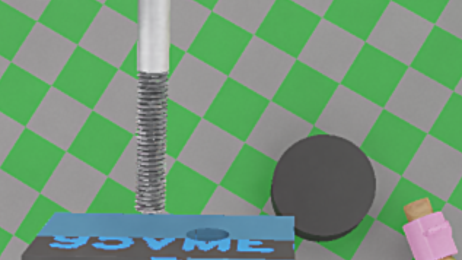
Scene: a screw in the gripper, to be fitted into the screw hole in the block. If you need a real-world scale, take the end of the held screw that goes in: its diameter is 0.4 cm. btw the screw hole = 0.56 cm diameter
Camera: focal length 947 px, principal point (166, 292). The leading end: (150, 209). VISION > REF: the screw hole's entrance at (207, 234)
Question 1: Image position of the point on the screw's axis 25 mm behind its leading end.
(154, 6)

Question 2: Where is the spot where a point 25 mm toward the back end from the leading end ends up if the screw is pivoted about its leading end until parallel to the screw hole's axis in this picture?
(144, 6)

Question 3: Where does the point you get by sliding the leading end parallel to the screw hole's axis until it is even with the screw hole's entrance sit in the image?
(150, 231)

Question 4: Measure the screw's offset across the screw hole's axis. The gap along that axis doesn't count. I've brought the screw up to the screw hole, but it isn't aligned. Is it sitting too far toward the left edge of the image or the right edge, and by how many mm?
The left edge, 7.3 mm

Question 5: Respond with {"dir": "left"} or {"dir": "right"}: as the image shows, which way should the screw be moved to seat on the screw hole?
{"dir": "right"}

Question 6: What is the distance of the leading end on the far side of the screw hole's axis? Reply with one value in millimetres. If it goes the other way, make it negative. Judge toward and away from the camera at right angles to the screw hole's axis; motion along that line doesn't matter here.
1.9

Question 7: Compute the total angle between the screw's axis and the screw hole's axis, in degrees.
3 degrees
